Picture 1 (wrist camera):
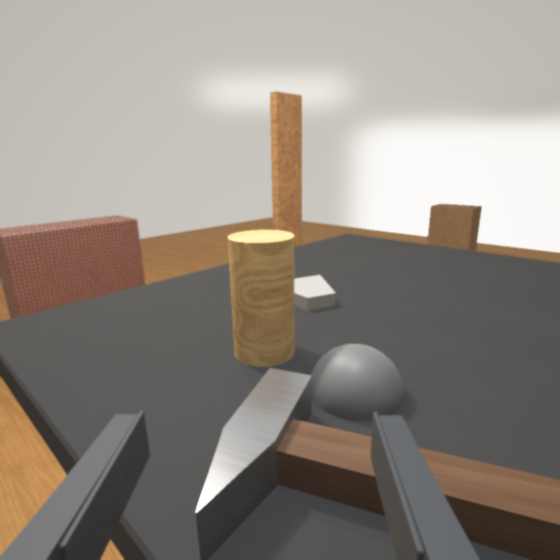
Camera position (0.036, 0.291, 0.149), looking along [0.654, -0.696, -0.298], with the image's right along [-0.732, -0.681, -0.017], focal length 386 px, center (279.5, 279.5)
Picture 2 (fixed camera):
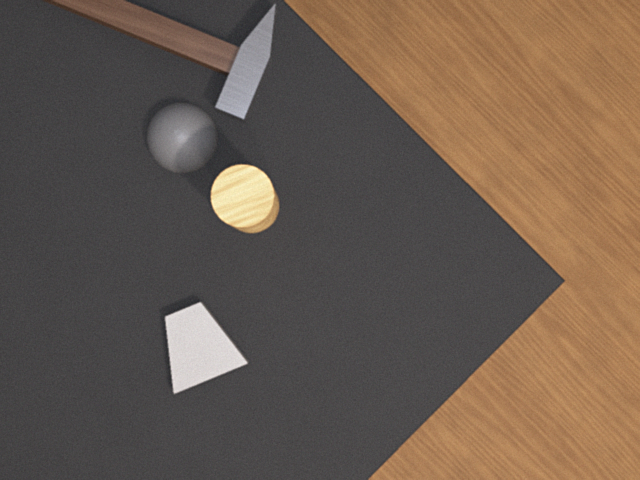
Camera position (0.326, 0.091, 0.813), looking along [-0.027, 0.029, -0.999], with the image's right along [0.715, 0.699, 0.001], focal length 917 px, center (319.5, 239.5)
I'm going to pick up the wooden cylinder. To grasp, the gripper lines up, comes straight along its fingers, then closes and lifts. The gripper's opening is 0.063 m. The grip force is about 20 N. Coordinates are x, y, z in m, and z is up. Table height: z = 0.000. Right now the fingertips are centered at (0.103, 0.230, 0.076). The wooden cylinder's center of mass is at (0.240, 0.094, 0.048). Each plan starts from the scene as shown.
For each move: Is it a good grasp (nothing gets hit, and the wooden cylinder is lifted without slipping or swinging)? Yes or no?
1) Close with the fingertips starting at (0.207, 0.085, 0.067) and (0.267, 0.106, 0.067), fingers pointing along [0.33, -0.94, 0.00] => Yes
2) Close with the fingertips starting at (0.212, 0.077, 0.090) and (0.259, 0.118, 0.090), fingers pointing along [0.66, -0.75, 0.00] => Yes
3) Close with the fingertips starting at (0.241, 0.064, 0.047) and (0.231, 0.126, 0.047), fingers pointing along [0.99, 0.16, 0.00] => Yes
